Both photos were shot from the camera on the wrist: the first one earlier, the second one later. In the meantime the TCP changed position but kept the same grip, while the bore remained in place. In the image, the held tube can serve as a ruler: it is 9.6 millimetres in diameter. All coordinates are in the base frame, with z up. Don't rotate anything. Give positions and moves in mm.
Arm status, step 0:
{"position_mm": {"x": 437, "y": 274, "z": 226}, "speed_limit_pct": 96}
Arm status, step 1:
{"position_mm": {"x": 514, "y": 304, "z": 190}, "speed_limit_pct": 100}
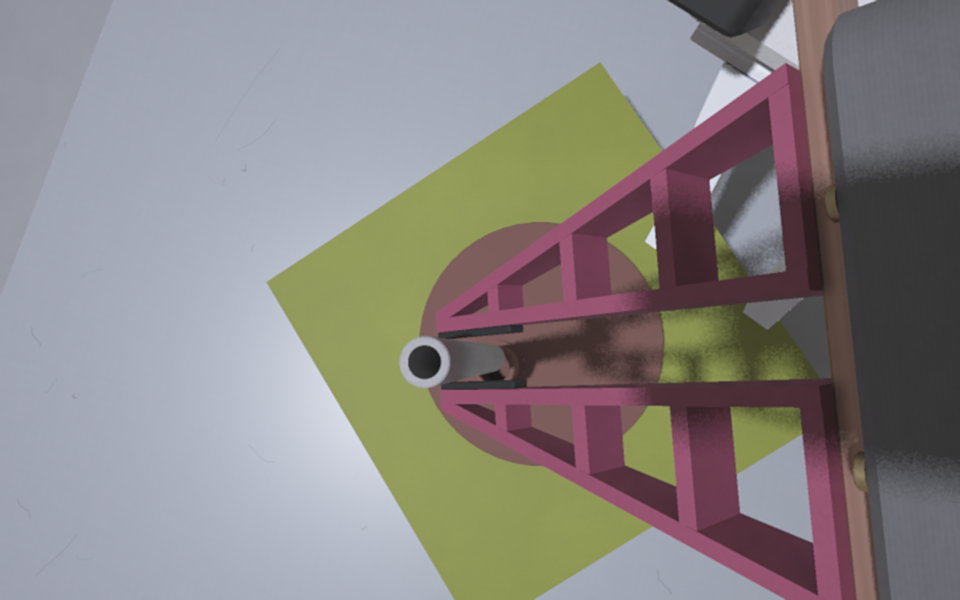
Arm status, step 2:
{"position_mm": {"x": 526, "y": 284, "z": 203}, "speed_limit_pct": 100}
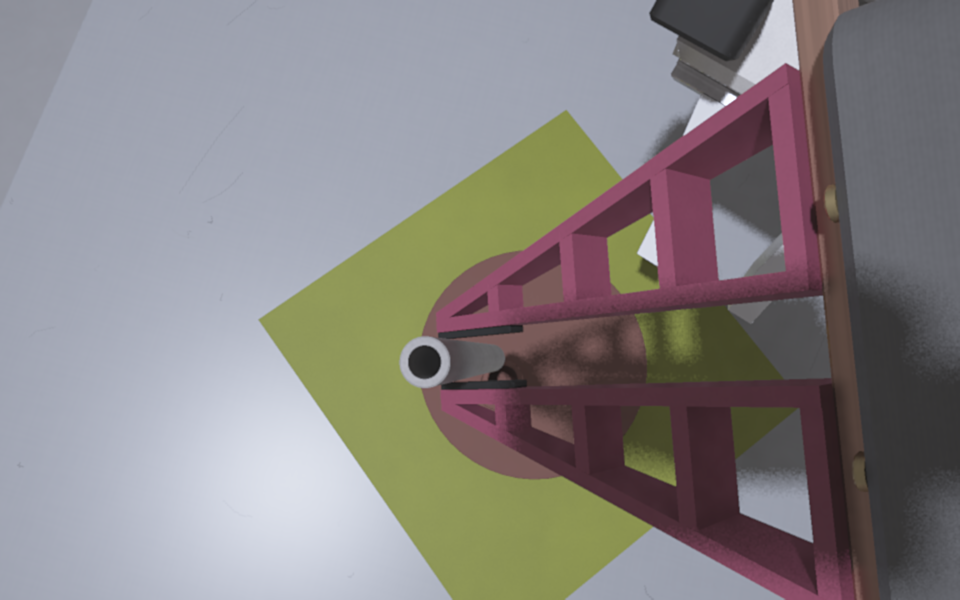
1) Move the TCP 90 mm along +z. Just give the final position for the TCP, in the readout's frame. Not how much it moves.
{"x": 526, "y": 284, "z": 293}
